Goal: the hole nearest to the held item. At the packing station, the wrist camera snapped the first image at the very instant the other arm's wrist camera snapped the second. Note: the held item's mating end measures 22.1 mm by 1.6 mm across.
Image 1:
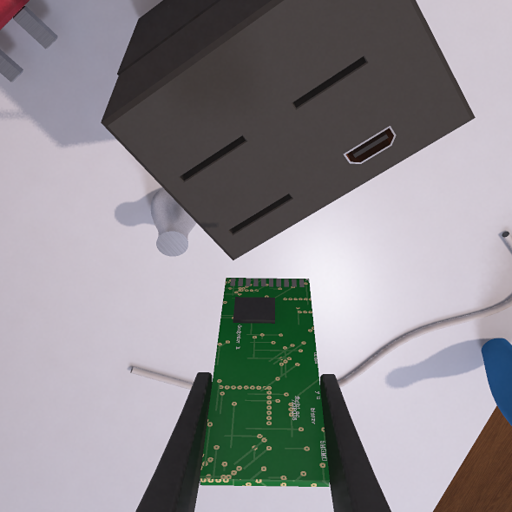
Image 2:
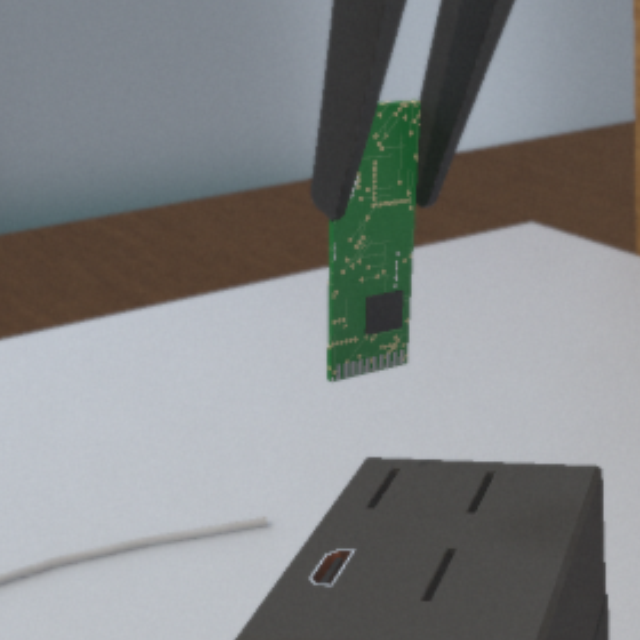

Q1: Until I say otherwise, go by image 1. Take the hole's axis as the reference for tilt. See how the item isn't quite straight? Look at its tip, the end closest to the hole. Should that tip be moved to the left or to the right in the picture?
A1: Left
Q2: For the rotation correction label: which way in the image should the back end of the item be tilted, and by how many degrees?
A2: Right, 4°
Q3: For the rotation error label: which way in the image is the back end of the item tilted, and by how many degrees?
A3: Left, 4°
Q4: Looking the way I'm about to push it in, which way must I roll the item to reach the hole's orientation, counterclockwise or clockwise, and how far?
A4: Counterclockwise, 35°.
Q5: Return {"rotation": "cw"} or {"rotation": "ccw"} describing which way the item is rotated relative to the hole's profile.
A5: {"rotation": "cw"}
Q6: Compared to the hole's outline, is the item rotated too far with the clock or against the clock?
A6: with
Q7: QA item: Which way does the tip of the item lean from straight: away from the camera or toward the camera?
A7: The tip leans 7° away from the camera.
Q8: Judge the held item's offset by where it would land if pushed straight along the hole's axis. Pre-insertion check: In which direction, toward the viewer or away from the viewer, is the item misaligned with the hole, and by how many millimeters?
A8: Away from the viewer, 1 mm
